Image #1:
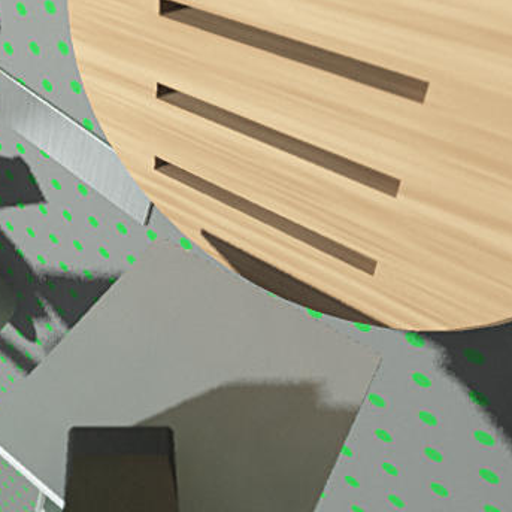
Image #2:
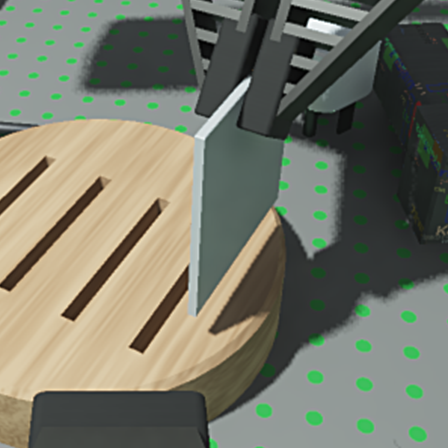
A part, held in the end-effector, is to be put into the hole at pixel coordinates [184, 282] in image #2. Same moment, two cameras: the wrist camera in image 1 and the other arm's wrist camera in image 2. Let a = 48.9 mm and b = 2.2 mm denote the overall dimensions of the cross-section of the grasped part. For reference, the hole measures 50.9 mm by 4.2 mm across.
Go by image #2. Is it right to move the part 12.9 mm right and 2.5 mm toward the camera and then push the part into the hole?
Not yet. That move goes the wrong way. Shift the part 12.9 mm left and 2.5 mm toward the camera. Then guide it straight in.
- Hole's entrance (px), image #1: (254,210)
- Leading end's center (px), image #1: (260,292)
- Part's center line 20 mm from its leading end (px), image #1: (209,365)
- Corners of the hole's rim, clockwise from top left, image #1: (154,155), (377,261), (373,276), (154,169)
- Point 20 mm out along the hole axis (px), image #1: (204,270)
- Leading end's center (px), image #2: (236,252)
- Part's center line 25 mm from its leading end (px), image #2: (242,177)
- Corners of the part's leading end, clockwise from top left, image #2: (270,196), (277,198), (195,318), (187,314)
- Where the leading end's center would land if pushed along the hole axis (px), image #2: (234,278)
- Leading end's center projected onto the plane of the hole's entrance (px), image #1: (281,263)
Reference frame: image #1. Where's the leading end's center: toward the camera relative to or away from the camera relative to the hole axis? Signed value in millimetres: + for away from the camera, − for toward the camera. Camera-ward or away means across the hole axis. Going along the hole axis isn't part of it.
7.6
